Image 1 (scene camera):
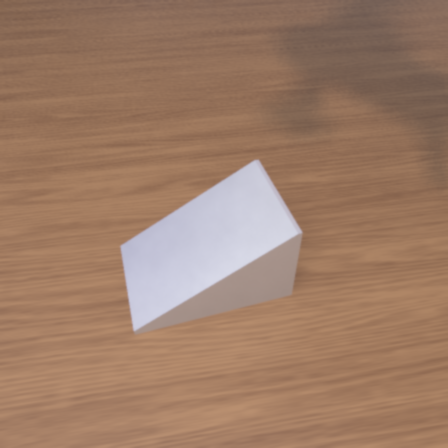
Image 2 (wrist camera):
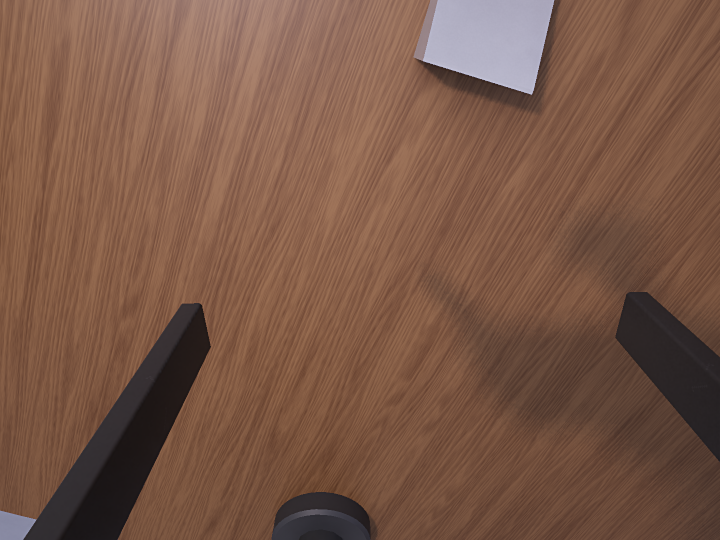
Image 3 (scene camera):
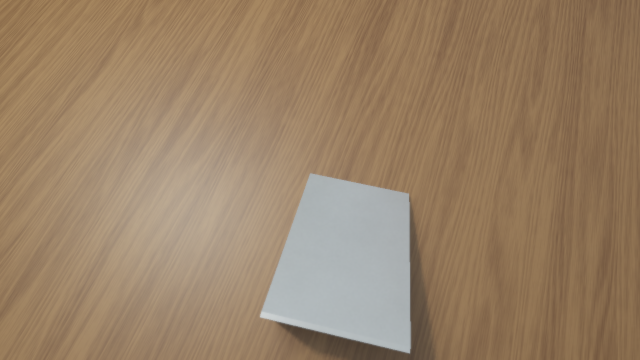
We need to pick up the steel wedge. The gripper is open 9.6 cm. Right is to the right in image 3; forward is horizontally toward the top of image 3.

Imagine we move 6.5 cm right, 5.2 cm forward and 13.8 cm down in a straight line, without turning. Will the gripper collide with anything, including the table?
No
